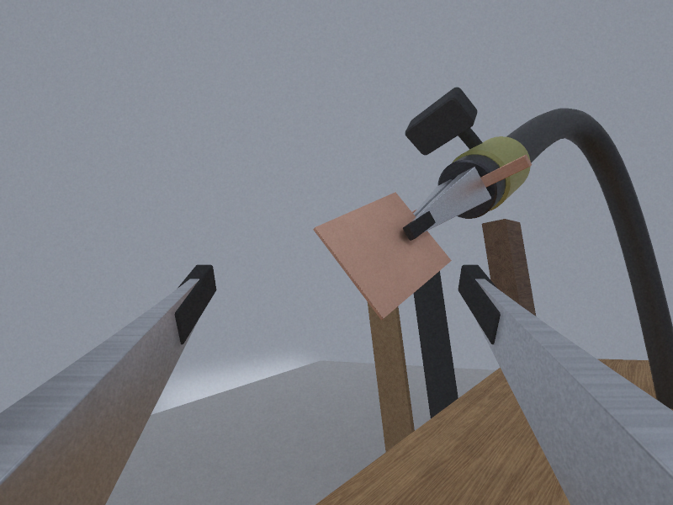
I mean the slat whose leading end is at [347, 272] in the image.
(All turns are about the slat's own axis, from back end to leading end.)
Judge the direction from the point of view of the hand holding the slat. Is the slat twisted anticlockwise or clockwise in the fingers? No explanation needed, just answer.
Clockwise

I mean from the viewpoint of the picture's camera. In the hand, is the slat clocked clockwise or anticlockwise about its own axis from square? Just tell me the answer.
Anticlockwise
